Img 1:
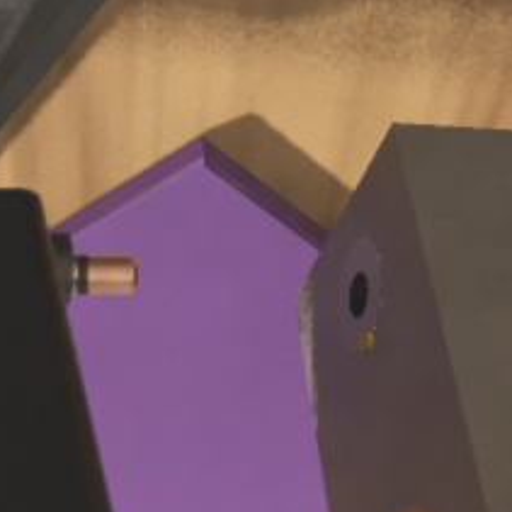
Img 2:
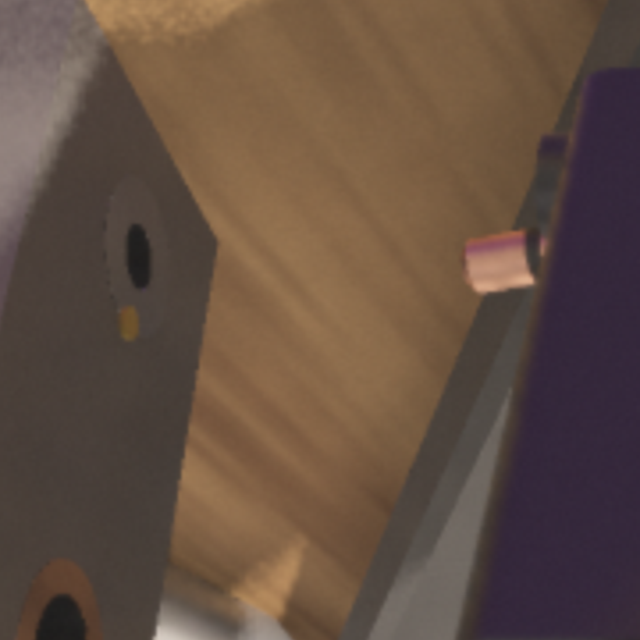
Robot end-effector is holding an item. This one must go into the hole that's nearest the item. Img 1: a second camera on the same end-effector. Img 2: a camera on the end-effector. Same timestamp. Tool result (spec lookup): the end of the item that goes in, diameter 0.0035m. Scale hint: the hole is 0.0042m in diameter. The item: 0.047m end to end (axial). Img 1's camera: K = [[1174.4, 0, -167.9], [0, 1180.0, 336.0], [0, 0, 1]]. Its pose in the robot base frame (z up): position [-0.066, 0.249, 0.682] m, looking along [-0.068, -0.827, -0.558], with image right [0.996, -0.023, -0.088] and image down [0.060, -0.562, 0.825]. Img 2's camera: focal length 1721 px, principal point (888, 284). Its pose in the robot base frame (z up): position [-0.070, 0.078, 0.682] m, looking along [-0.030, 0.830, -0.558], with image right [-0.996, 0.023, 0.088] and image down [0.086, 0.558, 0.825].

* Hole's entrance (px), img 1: (359, 295)
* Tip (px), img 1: (137, 274)
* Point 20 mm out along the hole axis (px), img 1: (129, 278)
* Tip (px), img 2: (467, 267)
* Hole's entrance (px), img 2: (138, 257)
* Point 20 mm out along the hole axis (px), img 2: (465, 234)
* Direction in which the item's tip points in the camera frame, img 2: [-0.98, 0.17, 0.06]
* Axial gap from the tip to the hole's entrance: 19.8 mm
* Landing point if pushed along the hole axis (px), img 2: (147, 289)
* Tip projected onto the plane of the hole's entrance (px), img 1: (369, 291)
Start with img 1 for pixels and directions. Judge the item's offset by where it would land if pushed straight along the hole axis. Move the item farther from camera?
Yes
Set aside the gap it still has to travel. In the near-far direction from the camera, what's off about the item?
It's too near the camera.
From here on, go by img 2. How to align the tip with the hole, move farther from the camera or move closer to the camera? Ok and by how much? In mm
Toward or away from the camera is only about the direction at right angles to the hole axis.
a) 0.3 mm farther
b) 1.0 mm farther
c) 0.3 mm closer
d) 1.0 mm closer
d
